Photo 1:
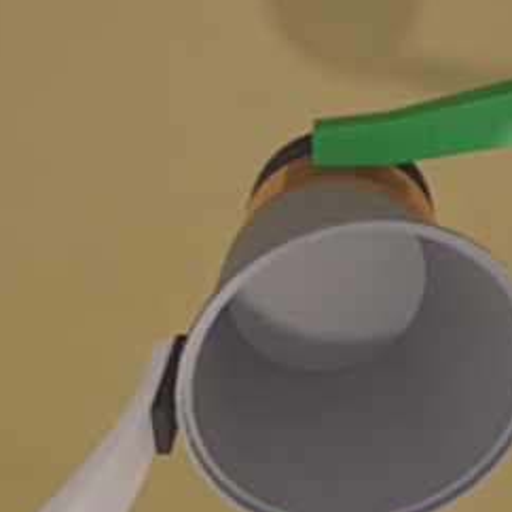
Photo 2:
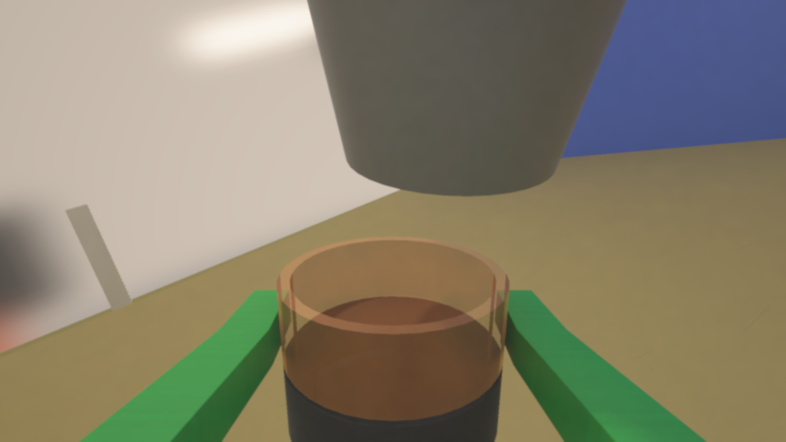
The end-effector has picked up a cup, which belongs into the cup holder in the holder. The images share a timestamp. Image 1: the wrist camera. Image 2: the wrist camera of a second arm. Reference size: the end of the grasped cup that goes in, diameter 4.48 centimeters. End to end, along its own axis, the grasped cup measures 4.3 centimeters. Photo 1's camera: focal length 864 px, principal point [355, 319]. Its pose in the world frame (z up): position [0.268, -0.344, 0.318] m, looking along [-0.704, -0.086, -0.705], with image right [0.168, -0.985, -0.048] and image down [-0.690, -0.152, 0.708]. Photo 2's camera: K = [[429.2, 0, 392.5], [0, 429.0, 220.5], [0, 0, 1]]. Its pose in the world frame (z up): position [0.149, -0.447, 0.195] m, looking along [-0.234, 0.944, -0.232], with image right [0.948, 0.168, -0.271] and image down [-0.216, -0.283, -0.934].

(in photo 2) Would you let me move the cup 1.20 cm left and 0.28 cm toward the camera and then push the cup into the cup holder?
Not yet. Swing the cup's rear end 10 degrees away from the camera, pivoting on its leading end. Then make that move, and slide it straight in.

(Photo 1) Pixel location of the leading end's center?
[327, 283]

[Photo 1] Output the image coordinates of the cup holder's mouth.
[338, 277]

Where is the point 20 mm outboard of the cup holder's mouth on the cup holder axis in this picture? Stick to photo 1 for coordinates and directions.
[337, 316]

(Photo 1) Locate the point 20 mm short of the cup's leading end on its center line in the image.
[342, 328]

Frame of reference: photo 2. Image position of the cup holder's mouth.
[392, 273]

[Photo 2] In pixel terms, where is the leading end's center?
[448, 154]

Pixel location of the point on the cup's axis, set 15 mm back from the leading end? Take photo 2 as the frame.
[453, 84]

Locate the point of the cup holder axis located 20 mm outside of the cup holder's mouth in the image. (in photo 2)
[392, 189]

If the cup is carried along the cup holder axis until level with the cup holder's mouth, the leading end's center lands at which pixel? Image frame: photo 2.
[444, 269]

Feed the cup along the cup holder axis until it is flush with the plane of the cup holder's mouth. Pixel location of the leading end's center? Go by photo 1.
[330, 231]
